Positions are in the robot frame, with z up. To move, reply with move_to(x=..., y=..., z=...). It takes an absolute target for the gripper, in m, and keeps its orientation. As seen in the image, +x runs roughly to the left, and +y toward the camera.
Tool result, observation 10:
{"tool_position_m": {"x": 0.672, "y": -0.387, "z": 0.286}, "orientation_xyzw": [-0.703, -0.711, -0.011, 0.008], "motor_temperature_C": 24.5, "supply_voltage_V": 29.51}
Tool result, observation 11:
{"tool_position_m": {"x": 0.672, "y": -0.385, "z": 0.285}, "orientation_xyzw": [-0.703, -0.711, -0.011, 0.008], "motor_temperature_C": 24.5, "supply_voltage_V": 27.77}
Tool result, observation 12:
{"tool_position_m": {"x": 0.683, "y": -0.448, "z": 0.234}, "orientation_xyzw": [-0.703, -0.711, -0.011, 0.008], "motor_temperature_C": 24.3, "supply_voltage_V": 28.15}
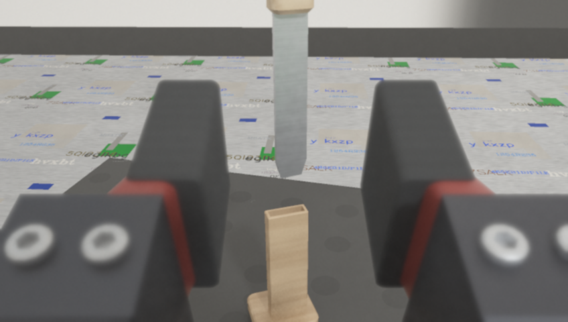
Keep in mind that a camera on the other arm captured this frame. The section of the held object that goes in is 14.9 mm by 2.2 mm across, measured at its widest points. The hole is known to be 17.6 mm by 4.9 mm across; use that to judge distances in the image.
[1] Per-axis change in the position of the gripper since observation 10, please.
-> {"x": 0.011, "y": -0.061, "z": -0.052}
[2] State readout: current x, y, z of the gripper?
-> {"x": 0.683, "y": -0.448, "z": 0.234}
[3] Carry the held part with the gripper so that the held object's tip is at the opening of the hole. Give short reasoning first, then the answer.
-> Now at {"x": 0.683, "y": -0.448, "z": 0.234}
Move by {"x": 0.002, "y": 0.000, "z": -0.019}
x: 0.683 + 0.002 = 0.685
y: -0.448 + 0.000 = -0.448
z: 0.234 - 0.019 = 0.215
=> move_to(x=0.685, y=-0.448, z=0.215)
